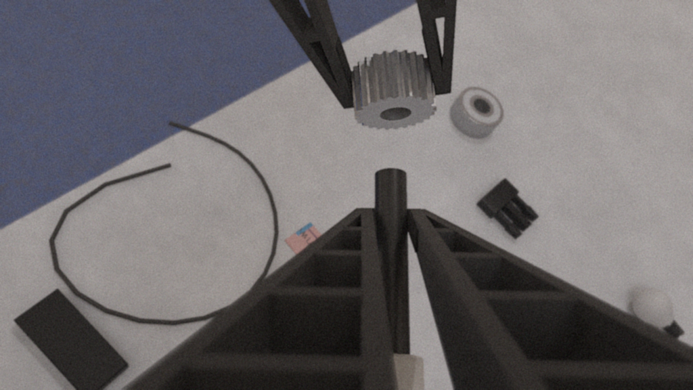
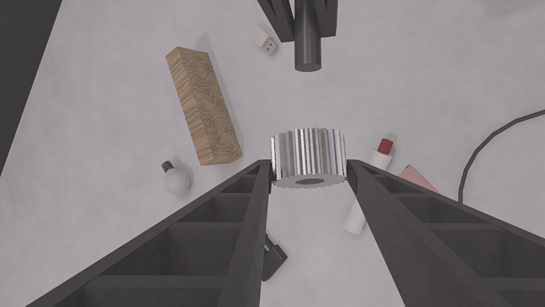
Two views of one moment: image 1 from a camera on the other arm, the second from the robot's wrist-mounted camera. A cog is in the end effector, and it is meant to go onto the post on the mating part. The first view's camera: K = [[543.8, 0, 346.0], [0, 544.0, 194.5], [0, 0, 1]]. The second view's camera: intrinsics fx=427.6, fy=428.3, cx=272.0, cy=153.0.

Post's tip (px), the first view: (390, 174)
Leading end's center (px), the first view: (395, 114)
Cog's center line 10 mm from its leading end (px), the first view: (392, 84)
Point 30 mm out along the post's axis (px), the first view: (389, 84)
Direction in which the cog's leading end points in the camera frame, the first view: [0.07, 0.96, -0.26]
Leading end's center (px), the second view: (306, 139)
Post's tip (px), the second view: (307, 67)
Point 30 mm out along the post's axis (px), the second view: (308, 155)
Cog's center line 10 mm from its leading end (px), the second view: (309, 167)
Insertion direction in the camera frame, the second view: [0.00, -0.99, 0.13]
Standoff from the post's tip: 23 mm
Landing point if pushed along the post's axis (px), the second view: (306, 73)
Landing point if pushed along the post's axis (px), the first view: (396, 183)

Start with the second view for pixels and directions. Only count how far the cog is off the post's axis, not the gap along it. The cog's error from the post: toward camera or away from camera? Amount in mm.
Away from camera, 7 mm.

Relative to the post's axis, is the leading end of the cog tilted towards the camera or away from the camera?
Away

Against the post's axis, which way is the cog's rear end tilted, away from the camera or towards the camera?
Towards

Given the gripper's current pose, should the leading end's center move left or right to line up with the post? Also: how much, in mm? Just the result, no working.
Right, 1 mm

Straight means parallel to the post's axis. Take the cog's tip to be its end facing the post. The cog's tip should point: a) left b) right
b

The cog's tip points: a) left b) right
a
